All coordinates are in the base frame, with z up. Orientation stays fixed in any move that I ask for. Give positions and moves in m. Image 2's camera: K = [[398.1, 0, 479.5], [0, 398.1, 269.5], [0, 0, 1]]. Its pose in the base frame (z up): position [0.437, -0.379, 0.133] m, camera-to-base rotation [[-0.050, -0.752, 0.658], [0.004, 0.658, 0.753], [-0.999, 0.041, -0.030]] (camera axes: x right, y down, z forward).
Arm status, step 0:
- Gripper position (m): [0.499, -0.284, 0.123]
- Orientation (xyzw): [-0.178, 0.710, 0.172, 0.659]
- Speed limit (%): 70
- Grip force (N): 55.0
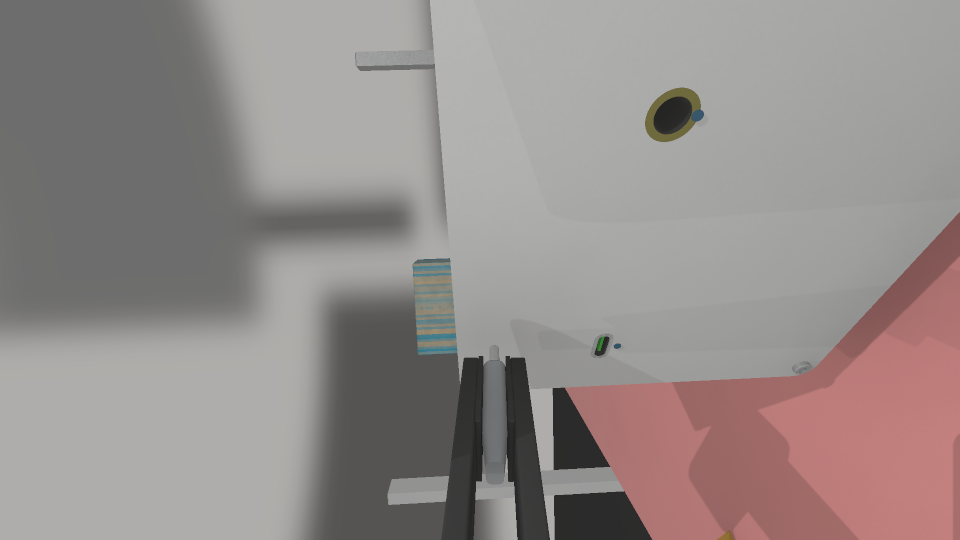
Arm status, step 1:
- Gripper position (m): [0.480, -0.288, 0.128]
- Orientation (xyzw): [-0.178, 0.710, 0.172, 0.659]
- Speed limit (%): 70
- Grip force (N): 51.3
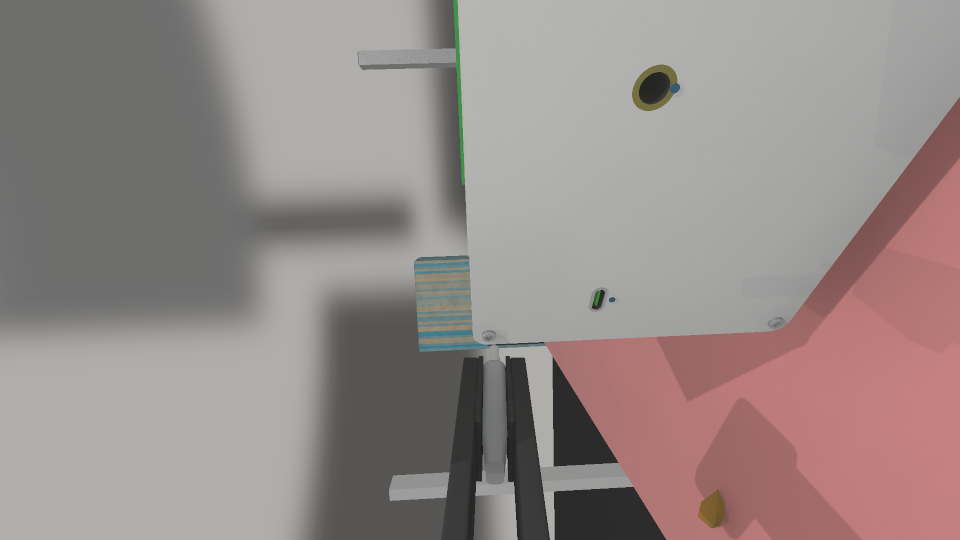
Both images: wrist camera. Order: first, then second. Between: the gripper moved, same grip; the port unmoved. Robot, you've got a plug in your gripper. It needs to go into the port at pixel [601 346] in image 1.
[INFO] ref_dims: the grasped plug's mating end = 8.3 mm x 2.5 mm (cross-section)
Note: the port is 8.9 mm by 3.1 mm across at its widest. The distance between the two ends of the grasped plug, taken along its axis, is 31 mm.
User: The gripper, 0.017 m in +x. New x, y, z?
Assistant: [0.497, -0.288, 0.128]
